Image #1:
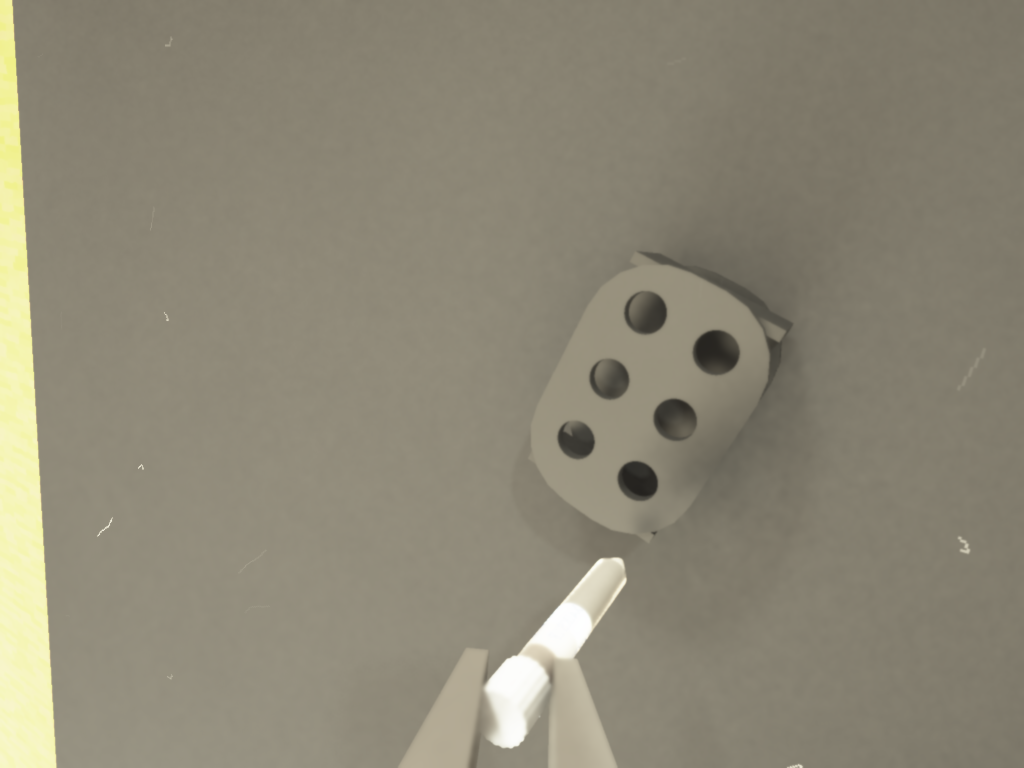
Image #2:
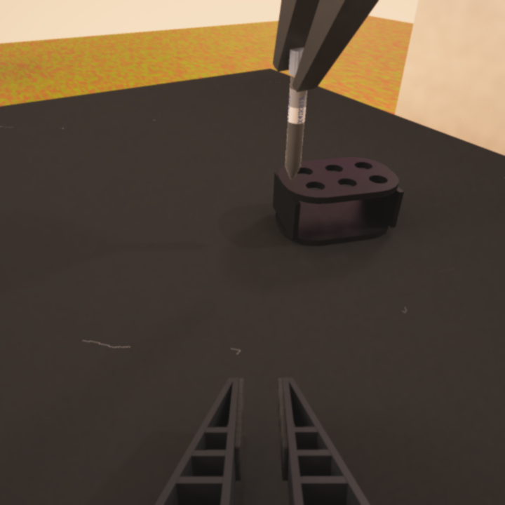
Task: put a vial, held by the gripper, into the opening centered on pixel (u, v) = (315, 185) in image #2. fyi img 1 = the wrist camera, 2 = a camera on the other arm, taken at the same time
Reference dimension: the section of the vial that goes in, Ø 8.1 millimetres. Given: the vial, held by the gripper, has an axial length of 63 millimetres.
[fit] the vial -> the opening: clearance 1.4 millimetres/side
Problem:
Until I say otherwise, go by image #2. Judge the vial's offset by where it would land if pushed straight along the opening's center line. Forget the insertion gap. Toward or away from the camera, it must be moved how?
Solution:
Away from the camera
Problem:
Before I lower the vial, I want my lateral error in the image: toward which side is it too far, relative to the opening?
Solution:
The left.
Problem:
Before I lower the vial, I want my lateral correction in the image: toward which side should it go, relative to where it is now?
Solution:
The right.
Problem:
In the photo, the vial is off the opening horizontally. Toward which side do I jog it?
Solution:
The right side
